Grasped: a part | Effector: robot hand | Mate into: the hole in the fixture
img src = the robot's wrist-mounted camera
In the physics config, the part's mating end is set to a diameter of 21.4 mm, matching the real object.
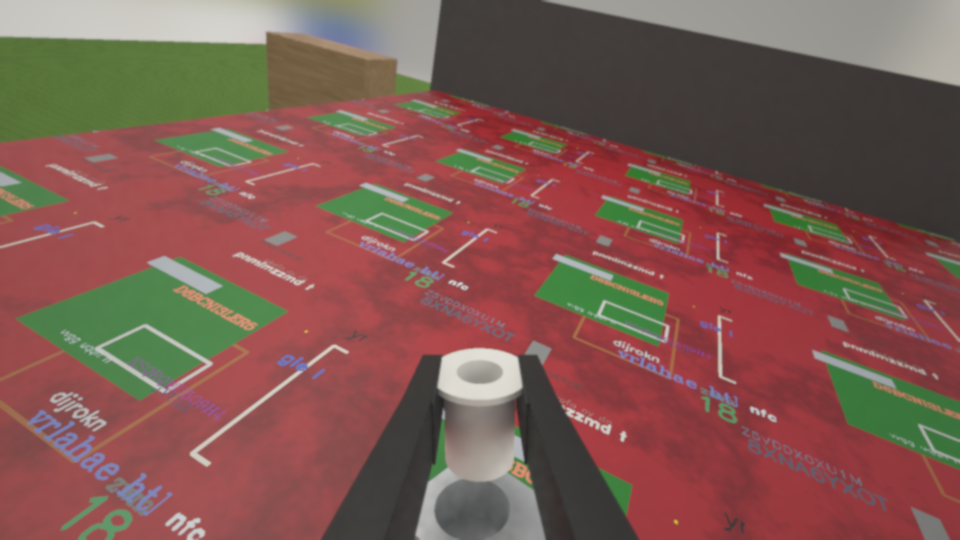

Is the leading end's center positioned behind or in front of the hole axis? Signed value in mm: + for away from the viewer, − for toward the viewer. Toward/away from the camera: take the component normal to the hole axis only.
+11
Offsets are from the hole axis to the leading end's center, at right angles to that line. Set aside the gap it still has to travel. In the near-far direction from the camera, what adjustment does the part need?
Move it nearer the camera.
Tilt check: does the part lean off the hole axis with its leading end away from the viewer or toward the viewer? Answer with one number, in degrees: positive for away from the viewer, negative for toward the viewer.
-3
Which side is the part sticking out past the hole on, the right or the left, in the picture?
right
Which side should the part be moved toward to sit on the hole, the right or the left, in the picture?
left
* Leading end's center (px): (479, 456)
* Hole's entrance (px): (472, 507)
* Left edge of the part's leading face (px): (445, 456)
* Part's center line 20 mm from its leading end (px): (479, 401)
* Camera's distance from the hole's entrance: 15.3 cm
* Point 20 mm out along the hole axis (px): (471, 453)
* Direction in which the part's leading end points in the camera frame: [0.00, 0.95, 0.30]
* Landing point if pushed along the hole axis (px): (479, 479)
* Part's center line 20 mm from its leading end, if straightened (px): (479, 402)
